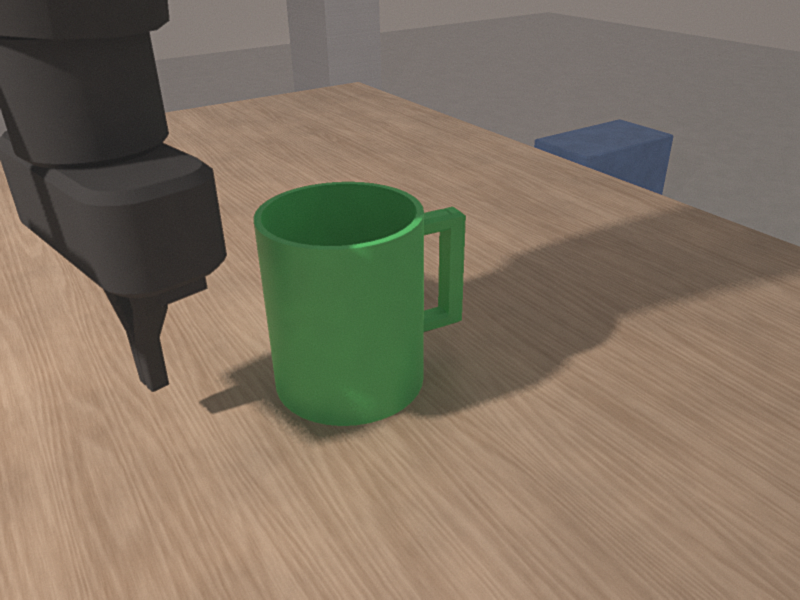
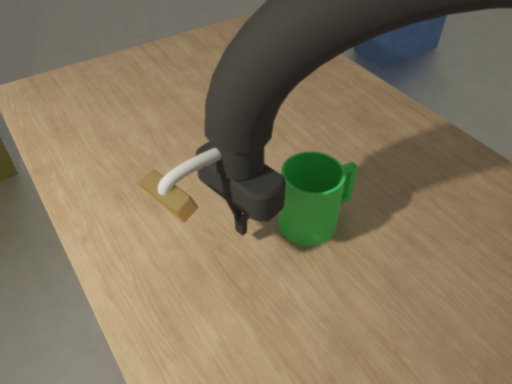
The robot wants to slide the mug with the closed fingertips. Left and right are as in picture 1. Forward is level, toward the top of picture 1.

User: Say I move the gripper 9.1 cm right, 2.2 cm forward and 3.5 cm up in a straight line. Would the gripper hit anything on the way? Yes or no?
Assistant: Yes
